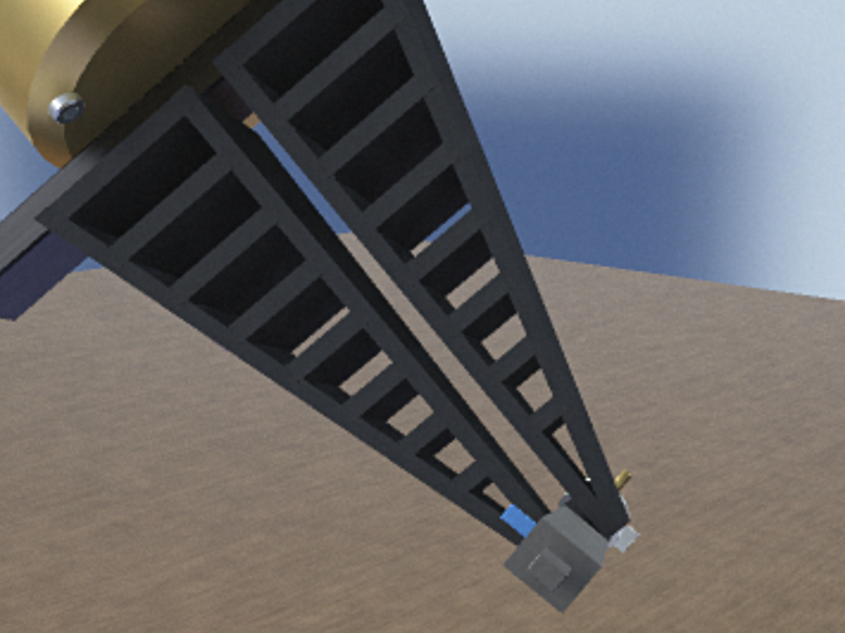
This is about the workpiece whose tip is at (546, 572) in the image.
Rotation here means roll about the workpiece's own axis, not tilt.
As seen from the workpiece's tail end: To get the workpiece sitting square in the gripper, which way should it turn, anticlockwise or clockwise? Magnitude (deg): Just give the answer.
Anticlockwise, 11°
